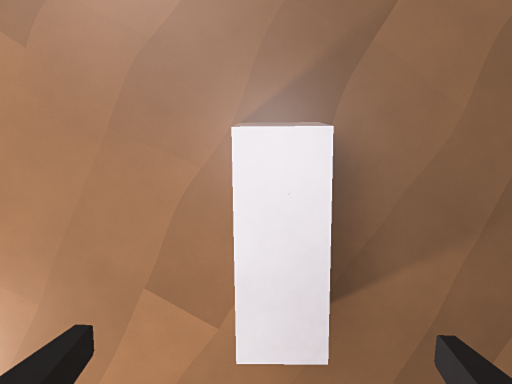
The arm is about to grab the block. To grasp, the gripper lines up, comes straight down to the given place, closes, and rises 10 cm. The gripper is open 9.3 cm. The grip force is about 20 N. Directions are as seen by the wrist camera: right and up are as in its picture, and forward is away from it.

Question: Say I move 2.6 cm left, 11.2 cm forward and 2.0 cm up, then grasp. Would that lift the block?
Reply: No

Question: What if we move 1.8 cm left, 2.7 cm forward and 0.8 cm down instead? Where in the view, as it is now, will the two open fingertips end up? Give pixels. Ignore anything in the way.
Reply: (71, 336) and (349, 344)

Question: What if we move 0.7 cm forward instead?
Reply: (102, 330) and (425, 340)
